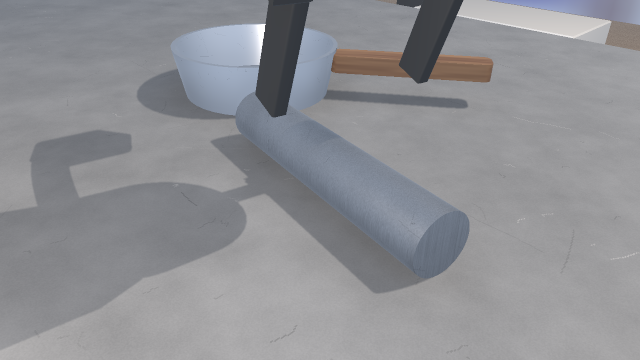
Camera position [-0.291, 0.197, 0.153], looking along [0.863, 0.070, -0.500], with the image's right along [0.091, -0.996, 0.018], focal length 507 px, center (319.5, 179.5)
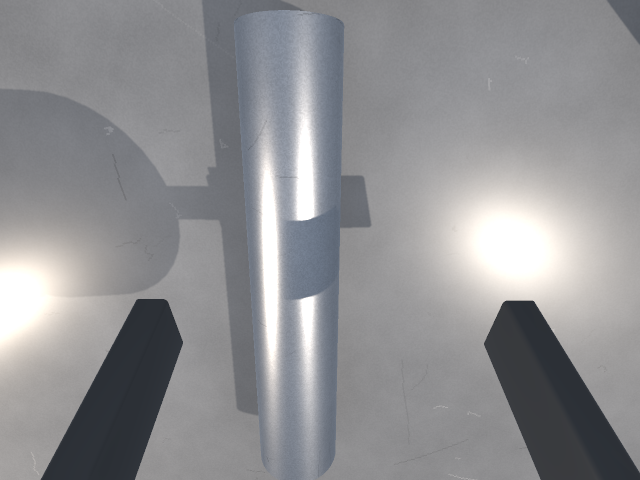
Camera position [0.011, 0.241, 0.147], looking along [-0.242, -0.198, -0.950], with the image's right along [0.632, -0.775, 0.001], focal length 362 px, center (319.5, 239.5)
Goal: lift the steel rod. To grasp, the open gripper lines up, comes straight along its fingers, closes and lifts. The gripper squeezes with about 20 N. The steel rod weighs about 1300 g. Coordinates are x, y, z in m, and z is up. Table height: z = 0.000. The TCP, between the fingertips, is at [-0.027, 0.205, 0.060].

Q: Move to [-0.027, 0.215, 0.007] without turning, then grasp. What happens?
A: It's held firmly, and lifts cleanly.

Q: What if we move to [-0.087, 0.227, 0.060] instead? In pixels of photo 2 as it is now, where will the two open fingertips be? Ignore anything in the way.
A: [7, 416] and [295, 417]

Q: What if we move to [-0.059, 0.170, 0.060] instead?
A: [215, 451] and [492, 452]

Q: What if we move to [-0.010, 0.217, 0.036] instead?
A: [200, 225] and [472, 226]

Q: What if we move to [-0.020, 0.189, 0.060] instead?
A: [237, 337] and [549, 338]
